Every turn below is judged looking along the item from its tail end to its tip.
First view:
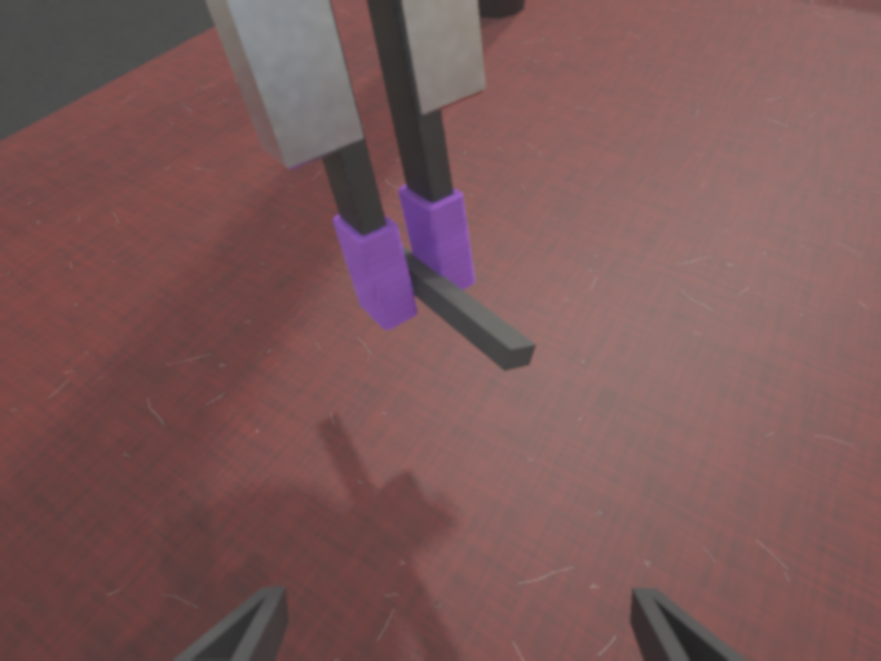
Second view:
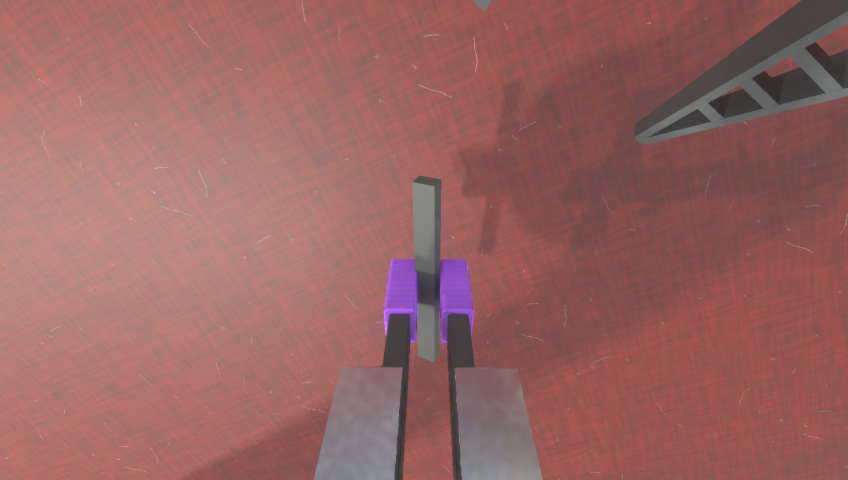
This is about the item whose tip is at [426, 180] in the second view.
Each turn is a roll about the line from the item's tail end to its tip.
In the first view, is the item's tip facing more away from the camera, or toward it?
toward

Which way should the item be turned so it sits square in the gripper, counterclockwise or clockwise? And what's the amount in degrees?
24° clockwise
